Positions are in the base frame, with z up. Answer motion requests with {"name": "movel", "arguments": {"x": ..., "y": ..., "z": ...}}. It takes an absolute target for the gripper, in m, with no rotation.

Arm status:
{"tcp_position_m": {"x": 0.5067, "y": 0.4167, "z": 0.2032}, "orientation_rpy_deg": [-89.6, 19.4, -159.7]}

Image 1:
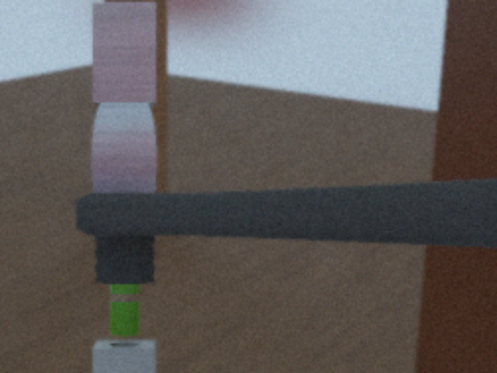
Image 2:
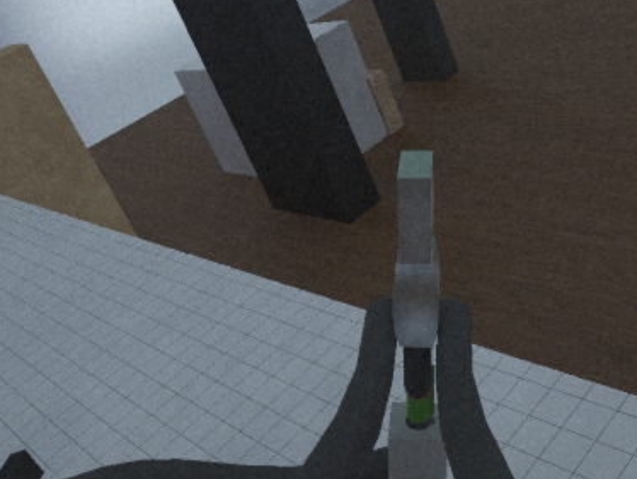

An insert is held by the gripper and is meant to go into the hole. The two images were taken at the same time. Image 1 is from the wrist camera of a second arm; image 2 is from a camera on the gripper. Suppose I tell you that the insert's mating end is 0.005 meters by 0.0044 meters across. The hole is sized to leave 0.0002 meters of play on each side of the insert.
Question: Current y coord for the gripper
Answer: 0.4167
